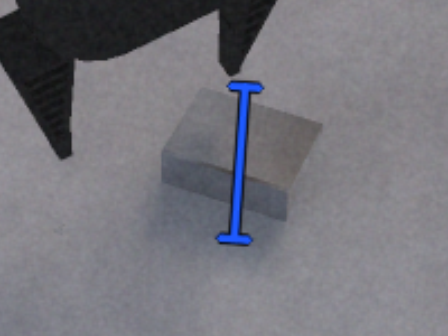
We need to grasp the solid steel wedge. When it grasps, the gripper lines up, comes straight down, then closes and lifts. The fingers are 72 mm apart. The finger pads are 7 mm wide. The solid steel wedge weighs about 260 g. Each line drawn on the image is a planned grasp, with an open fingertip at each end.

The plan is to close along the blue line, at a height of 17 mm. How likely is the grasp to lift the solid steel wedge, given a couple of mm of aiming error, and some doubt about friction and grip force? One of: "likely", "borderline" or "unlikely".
unlikely
